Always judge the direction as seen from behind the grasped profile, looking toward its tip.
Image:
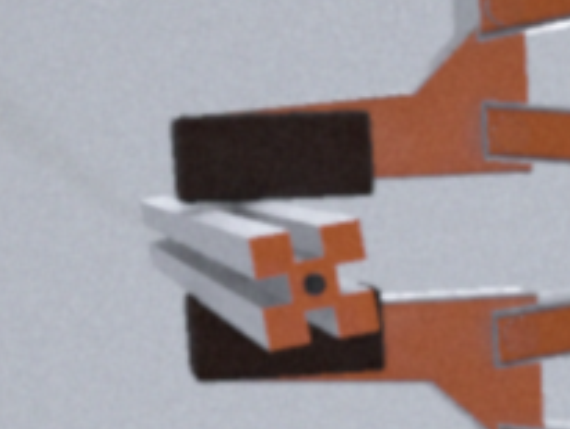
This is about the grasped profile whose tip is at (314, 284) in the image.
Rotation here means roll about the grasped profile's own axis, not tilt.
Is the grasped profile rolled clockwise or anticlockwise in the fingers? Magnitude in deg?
7 deg clockwise
